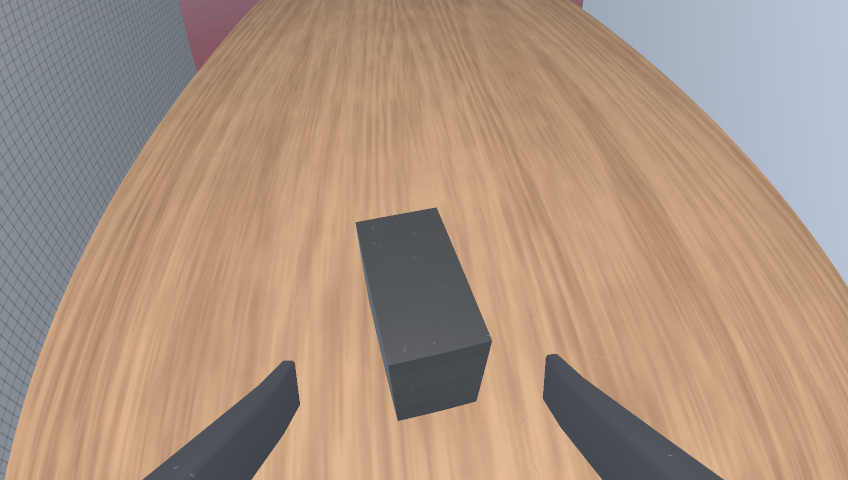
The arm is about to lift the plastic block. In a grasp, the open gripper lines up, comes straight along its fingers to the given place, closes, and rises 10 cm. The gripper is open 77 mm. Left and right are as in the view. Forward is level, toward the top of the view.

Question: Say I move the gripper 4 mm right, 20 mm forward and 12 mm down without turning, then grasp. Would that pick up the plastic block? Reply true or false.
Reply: false
